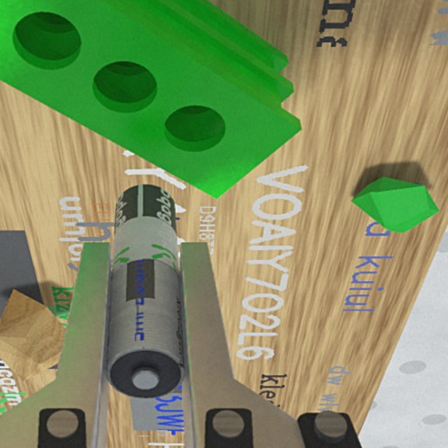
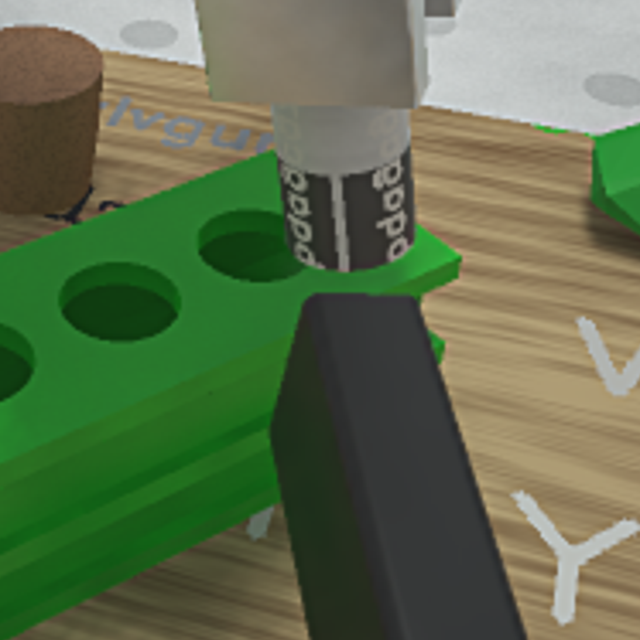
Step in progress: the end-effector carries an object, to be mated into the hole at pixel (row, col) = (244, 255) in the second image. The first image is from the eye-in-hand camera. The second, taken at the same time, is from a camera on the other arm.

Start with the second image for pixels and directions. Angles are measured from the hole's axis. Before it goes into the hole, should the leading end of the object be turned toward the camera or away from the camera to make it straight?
away

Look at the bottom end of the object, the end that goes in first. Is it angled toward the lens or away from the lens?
toward

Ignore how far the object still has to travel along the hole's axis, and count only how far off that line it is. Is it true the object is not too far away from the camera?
Yes

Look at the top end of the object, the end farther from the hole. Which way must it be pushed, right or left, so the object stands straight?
Right

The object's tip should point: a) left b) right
a

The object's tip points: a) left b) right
b

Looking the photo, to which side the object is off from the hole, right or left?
Right

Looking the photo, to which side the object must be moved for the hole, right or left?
Left
